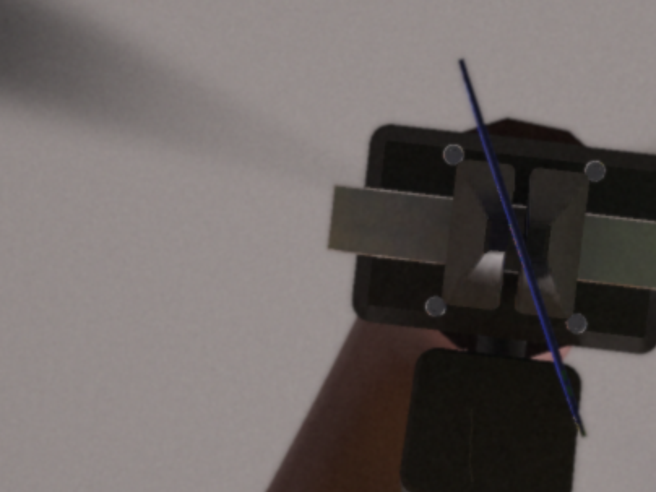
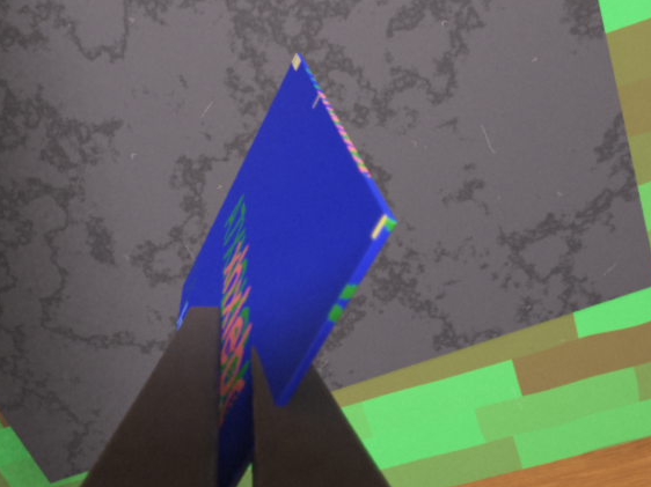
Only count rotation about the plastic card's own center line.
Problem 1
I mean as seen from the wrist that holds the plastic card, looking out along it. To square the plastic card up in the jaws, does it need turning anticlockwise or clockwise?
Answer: Anticlockwise
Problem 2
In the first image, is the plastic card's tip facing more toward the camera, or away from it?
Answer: Toward
